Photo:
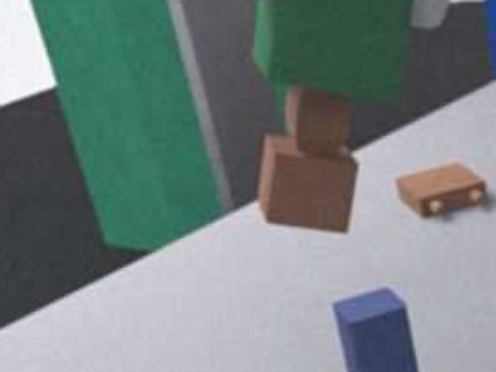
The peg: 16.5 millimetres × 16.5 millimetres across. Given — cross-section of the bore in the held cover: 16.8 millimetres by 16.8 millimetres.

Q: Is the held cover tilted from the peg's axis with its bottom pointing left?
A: Yes
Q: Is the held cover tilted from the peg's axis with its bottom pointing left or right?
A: Left
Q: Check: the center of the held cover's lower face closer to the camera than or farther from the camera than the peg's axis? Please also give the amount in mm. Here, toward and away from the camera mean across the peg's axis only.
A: 1.6 mm closer
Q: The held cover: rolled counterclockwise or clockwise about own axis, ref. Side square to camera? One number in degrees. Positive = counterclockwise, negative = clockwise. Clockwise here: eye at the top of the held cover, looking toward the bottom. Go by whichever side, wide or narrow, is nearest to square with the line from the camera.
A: 10.0
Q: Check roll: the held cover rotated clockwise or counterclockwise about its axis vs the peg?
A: Clockwise
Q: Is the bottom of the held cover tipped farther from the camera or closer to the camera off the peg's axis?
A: Closer
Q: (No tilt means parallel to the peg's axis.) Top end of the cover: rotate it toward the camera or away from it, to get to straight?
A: Toward
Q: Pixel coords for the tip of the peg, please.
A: (368, 304)
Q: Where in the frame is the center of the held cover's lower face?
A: (302, 218)
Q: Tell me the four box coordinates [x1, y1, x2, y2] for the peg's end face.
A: [330, 286, 408, 323]
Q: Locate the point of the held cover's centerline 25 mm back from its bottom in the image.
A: (316, 118)
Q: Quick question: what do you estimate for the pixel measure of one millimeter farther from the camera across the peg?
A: 1.5
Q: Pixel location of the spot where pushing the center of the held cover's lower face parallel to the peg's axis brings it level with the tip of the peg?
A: (324, 315)
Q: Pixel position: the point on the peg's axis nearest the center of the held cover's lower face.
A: (348, 207)
